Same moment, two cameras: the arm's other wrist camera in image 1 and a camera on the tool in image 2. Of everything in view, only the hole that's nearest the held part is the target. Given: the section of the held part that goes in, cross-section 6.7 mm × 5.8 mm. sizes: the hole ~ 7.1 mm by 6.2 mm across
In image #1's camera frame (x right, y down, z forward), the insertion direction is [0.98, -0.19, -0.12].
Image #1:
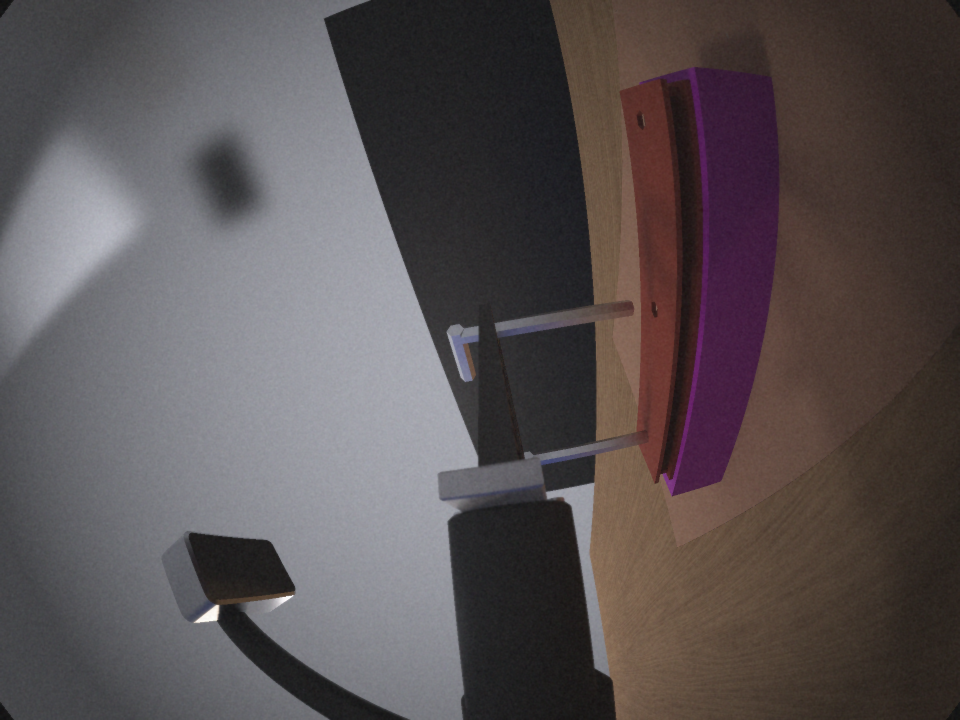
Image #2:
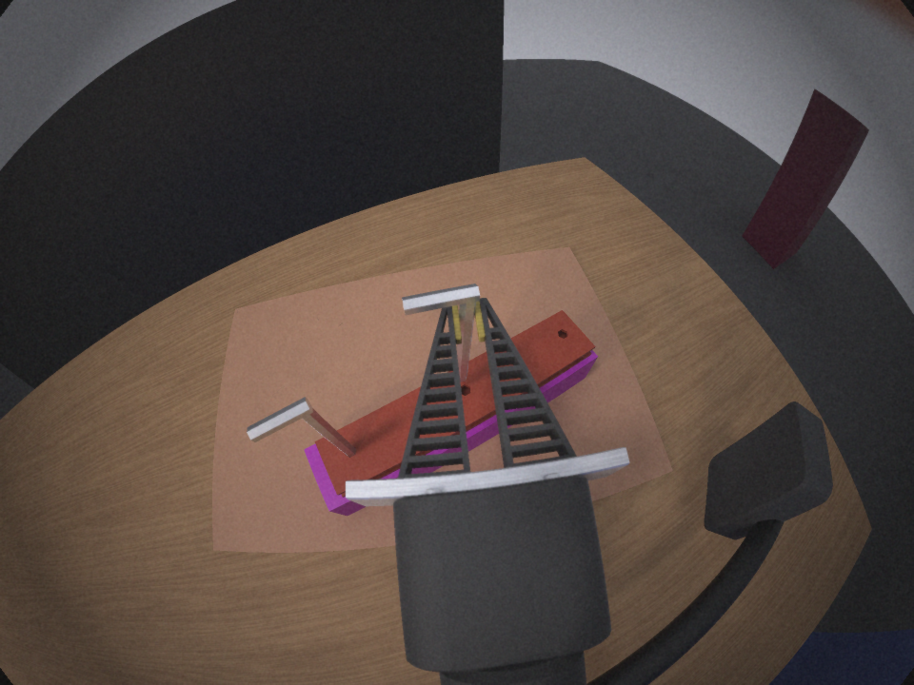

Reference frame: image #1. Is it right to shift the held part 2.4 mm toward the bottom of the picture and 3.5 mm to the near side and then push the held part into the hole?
No. Swing the held part's back end 3° to the far side, pivoting on its tip. Roll it 16° counterclockwise, as seen from its back end. Then make that move, and push it straight in.
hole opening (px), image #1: (654, 309)
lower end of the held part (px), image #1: (631, 307)
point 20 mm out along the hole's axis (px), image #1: (607, 318)
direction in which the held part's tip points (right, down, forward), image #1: [0.98, -0.17, -0.06]
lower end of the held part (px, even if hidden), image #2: (461, 377)
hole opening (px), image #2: (464, 390)
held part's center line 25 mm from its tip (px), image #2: (463, 354)
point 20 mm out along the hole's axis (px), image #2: (464, 373)
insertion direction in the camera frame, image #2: [0.04, 0.53, 0.84]
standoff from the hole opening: 8.3 mm
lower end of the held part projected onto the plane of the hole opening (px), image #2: (461, 384)
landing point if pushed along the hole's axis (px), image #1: (650, 304)
